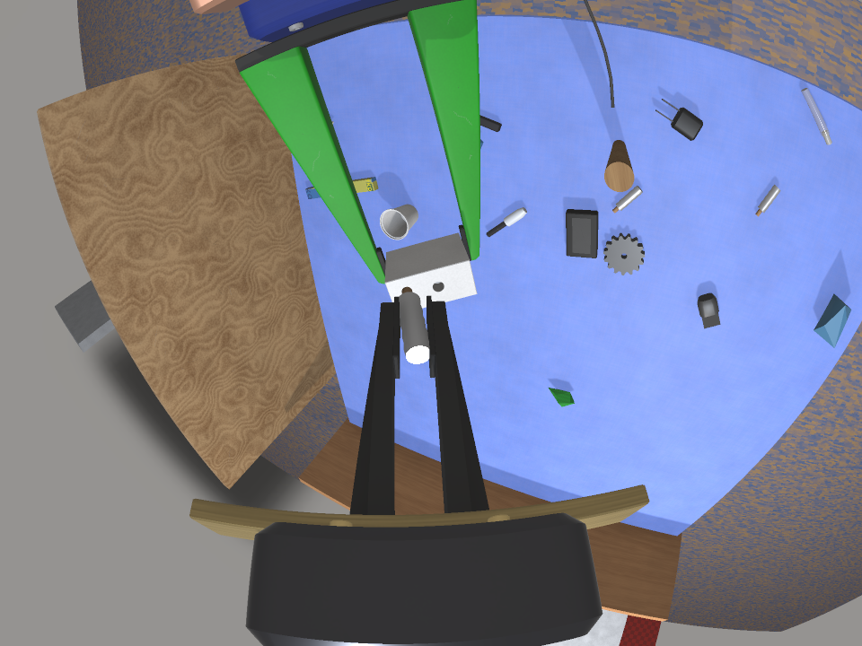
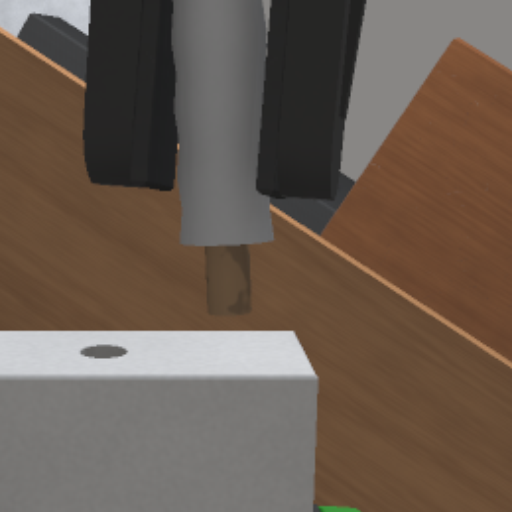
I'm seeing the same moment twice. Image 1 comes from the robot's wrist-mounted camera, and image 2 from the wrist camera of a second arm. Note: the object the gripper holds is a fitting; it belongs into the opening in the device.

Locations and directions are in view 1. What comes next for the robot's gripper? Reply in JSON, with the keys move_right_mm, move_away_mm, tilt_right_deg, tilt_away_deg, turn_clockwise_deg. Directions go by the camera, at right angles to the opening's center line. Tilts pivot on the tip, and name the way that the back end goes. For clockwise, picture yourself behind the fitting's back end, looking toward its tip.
{"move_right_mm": 13.5, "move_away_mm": 3.2, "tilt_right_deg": -4, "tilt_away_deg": -6, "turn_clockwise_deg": 0}
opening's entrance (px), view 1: (438, 286)
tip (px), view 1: (406, 290)
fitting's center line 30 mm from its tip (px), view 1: (415, 340)
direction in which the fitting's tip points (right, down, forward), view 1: [-0.15, -0.63, 0.76]
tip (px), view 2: (229, 312)
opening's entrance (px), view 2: (103, 351)
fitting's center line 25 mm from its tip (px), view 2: (220, 62)
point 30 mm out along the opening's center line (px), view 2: (101, 64)
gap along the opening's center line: 5.5 mm
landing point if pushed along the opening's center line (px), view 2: (228, 365)
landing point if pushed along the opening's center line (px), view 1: (406, 284)
